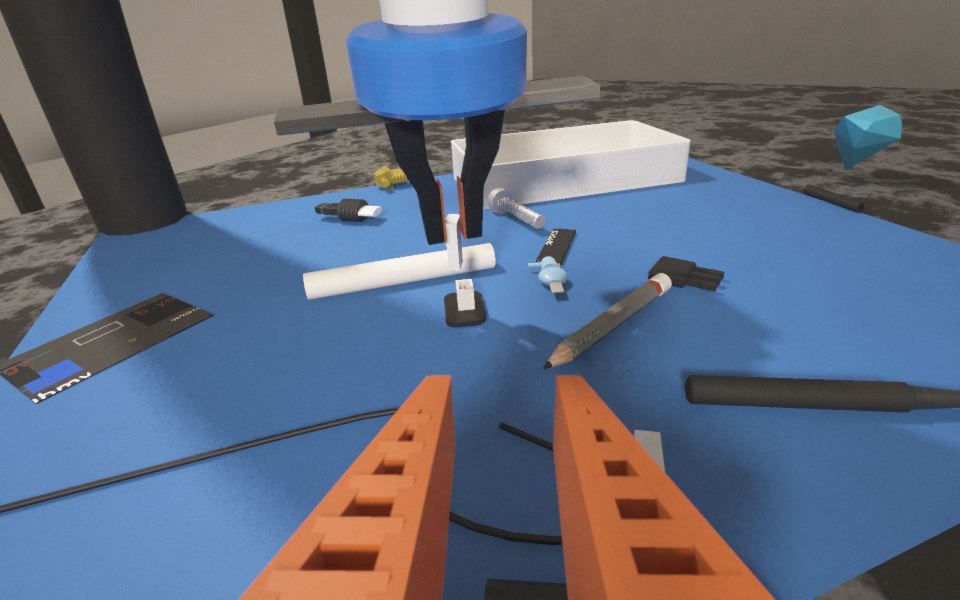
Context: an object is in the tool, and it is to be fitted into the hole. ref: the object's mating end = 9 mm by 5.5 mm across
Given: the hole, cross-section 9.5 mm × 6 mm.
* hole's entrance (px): (464,284)
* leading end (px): (456,266)
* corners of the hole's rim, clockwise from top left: (458,281), (469,280), (470,288), (459,289)
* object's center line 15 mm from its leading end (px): (454,240)
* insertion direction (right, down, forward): [0.05, 0.88, 0.47]
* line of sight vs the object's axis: 58°
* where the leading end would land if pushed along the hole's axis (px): (457,286)

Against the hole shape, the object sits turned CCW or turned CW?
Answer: CW

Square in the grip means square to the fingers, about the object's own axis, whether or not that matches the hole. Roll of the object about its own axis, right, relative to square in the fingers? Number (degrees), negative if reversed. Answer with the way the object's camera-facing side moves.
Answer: -22

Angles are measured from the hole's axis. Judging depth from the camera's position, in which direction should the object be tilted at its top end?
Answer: Away from the camera's position

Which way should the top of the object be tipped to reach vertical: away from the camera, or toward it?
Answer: away

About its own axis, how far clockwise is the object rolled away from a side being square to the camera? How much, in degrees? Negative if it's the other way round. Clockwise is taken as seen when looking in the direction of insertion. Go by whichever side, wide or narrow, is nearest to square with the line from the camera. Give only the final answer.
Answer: 13

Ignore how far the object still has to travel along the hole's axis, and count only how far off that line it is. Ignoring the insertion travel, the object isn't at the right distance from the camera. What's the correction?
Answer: Move it farther from the camera.
